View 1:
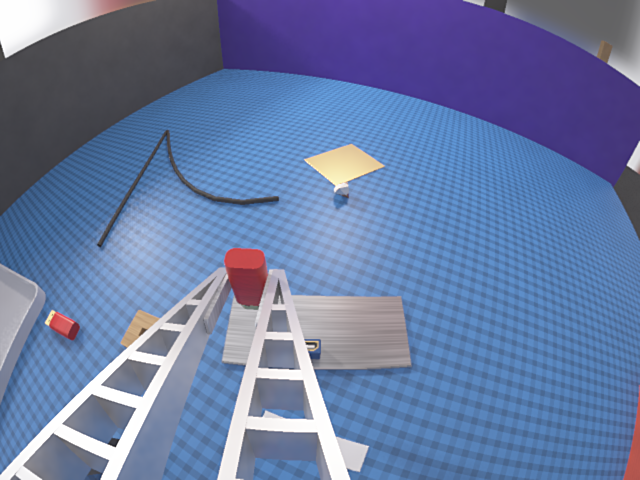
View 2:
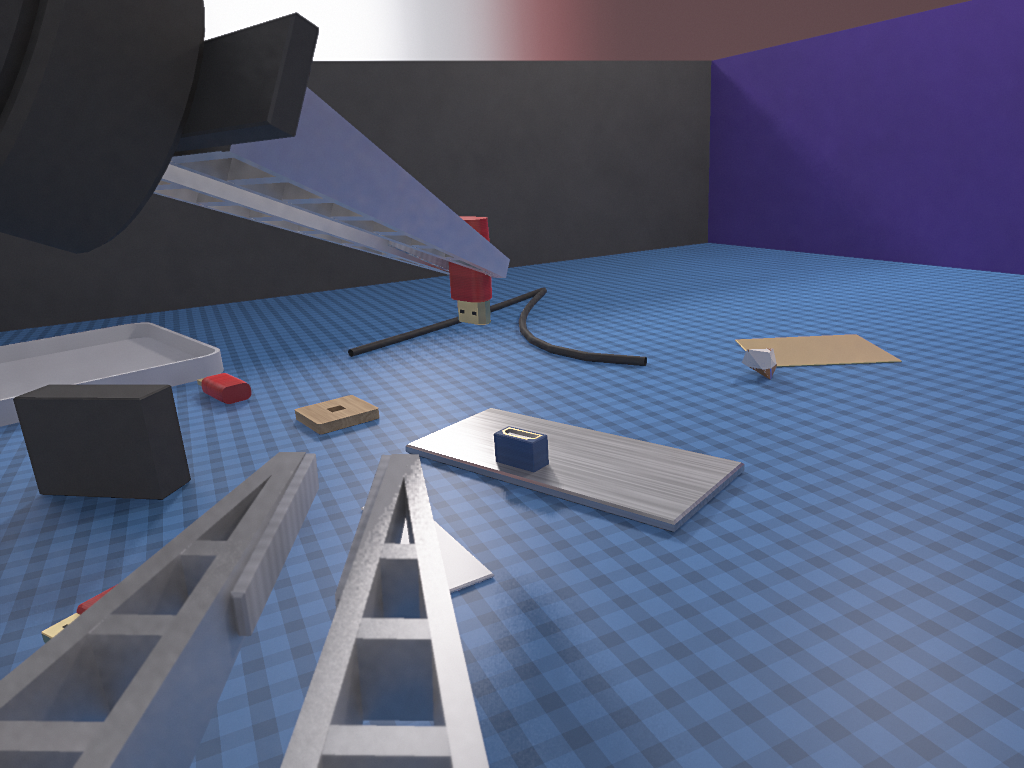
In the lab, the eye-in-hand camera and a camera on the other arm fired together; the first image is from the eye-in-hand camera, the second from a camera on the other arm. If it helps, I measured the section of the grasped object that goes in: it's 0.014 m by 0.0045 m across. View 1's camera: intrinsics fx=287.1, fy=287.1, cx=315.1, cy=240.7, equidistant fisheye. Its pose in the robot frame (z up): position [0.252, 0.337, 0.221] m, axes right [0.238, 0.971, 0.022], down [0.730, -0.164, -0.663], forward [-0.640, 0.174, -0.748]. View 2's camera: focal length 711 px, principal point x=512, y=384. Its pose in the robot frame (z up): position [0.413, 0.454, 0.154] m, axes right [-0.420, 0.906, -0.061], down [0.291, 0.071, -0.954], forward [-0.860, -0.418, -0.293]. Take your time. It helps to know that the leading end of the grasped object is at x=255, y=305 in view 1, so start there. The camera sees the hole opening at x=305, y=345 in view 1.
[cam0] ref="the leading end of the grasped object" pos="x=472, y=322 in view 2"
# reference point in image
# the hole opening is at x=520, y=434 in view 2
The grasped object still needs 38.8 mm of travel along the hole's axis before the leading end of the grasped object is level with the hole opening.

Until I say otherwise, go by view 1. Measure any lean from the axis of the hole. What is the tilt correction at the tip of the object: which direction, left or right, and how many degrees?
Right, 2°

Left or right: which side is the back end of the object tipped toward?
Right
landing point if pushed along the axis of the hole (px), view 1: x=265, y=336
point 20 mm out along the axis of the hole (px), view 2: x=517, y=382

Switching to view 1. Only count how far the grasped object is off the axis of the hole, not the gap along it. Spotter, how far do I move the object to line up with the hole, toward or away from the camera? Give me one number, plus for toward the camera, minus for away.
+10.4 mm

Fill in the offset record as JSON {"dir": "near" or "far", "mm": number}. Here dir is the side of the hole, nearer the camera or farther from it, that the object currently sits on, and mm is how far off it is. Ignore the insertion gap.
{"dir": "far", "mm": 10.4}

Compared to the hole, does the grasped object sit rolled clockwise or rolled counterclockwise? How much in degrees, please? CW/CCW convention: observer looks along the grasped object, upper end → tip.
counterclockwise, 1 degree
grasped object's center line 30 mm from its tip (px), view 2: x=468, y=242

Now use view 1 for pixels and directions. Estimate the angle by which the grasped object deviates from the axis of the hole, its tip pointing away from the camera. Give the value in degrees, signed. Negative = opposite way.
1
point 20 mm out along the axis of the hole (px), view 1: x=304, y=332
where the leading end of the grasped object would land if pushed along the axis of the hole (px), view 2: x=480, y=418
